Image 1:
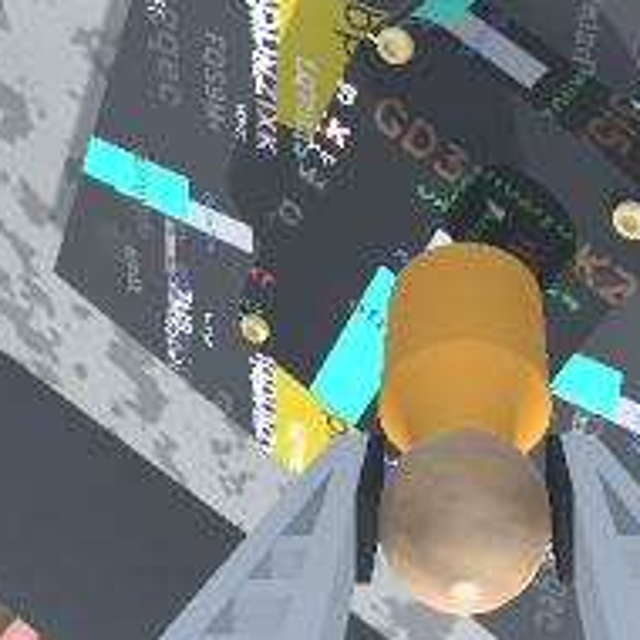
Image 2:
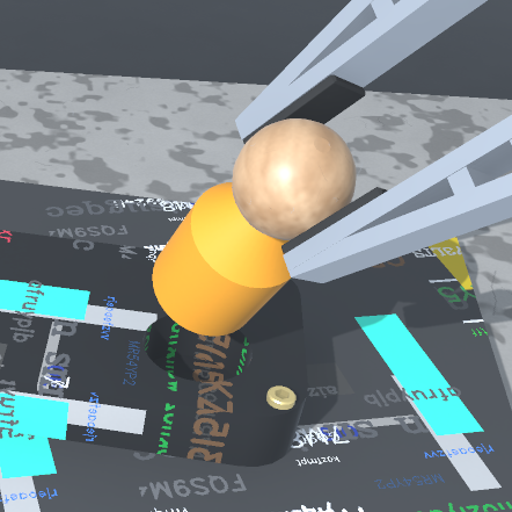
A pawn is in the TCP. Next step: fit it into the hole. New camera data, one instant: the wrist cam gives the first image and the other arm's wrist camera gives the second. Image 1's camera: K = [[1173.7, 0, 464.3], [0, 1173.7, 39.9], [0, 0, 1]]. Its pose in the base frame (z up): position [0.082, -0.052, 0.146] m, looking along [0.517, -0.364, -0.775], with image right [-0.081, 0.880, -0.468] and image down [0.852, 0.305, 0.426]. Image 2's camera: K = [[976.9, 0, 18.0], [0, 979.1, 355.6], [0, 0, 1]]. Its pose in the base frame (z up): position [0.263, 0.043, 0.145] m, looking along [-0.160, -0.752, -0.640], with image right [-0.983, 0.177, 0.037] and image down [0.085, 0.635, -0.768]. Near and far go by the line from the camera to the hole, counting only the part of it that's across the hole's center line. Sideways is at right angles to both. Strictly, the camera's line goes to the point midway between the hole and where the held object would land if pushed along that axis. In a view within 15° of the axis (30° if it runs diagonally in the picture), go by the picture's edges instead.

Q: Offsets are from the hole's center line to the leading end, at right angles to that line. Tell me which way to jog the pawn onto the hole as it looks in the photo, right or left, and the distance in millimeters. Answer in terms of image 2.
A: Right, 1 millimeter
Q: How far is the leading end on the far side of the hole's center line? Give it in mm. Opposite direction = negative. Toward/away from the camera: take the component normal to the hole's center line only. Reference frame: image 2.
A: -2
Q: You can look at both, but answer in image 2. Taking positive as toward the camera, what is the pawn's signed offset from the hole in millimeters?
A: +2 mm
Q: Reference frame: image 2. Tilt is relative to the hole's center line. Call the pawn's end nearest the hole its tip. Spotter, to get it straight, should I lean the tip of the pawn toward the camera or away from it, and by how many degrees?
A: Toward the camera, 23°
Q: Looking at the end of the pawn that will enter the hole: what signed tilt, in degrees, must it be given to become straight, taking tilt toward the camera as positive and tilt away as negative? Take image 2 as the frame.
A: 23°
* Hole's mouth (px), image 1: (509, 230)
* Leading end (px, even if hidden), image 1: (464, 303)
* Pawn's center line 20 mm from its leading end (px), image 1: (464, 406)
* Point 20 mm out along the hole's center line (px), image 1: (443, 311)
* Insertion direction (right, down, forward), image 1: [0.47, -0.43, 0.77]
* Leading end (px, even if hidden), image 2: (203, 287)
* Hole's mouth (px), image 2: (197, 346)
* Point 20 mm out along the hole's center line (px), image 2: (213, 264)
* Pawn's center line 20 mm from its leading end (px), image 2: (247, 234)
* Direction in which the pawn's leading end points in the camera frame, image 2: [-0.21, 0.39, 0.89]
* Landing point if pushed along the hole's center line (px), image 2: (191, 349)
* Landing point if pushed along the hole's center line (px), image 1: (513, 240)
